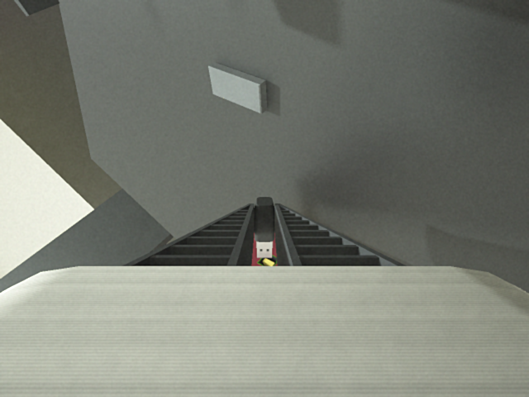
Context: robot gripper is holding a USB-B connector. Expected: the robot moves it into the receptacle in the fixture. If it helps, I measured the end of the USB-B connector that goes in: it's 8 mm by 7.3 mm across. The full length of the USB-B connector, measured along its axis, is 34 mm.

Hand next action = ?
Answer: Swing the USB-B connector's back end 9 degrees to the left and 9 degrees nearer to the camera, pivoting on its tip. Roll it 38 degrees clockwise, as seen from its back end. Shift the USB-B connector 1.3 mm to the right and 1.0 mm further from the camera. Then guide it straight in.
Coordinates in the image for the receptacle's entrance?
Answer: [268, 261]
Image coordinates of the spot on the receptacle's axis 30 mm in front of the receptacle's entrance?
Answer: [261, 225]
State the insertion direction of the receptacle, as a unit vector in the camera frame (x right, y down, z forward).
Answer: [0.13, 0.71, 0.69]
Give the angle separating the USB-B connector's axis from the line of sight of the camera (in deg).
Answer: 47
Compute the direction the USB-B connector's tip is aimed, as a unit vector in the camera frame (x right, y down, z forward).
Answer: [0.00, 0.83, 0.56]
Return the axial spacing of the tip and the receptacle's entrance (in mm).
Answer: 8.8
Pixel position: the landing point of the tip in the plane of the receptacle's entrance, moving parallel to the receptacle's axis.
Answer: [266, 263]
